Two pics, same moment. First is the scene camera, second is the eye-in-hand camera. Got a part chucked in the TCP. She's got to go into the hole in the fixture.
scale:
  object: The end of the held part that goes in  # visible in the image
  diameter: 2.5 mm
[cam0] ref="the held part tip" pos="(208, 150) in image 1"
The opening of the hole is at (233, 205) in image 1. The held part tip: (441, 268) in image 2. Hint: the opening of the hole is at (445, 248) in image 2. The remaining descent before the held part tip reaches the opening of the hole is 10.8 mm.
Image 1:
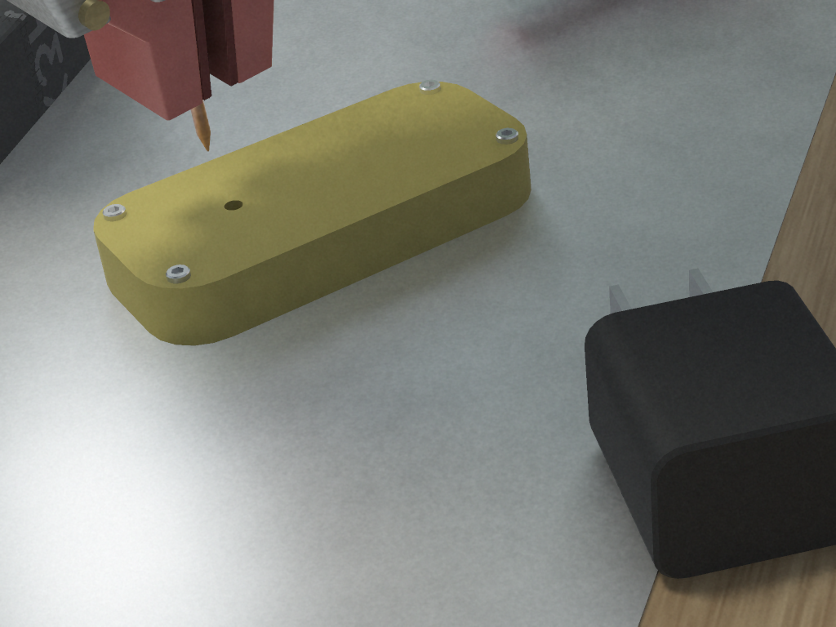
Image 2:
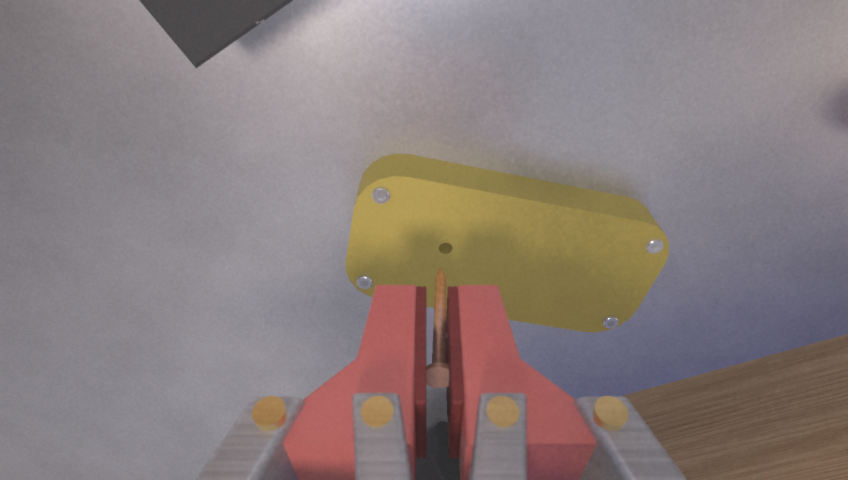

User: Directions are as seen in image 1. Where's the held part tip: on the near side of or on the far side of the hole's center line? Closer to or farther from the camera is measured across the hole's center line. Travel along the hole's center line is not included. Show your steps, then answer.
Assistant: Image 1: tip at (208, 150), hole at (233, 205)
Image 2: tip at (441, 268), hole at (445, 248)
Let g be the gap along the axis, d the offset away from image 1's camera, and s the offset to the right in image 1
s ≈ -2.5 mm
In image 1 it looks 9.9 mm out along the axis: 0.86 g + 0.51 d = 9.9
In image 2 it looks 4.3 mm out along the axis: 0.59 g - 0.64 d + 0.5 s = 4.3
Solving: g = 10.8 mm, d = 1.3 mm
=> far side
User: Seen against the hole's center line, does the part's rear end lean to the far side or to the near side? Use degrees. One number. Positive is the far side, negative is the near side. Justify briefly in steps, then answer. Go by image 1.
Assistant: If it were straight, the part would be seen about 62° from end-on
It's seen about 60° from end-on
Its rear end leans 62 - 60 = 2° to the near side, so its tip points to the far side
=> -2
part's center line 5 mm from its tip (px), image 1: (202, 125)
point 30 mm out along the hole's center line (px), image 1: (203, 50)
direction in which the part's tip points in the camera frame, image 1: [0.13, 0.79, 0.60]
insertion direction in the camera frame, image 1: [0.11, 0.81, 0.57]
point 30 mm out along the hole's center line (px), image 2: (450, 339)
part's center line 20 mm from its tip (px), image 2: (439, 333)
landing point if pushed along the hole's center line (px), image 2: (440, 240)
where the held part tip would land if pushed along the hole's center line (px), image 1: (218, 204)
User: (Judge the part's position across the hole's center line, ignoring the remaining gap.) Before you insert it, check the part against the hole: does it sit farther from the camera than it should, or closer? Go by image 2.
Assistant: Closer
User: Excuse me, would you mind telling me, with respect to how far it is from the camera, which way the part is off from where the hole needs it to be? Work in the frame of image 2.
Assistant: Too near the camera
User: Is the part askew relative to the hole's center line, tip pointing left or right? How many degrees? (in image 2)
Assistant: right, 2°
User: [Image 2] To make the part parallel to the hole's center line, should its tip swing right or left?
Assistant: left
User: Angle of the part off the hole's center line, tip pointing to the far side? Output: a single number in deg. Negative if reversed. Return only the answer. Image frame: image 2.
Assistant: 0
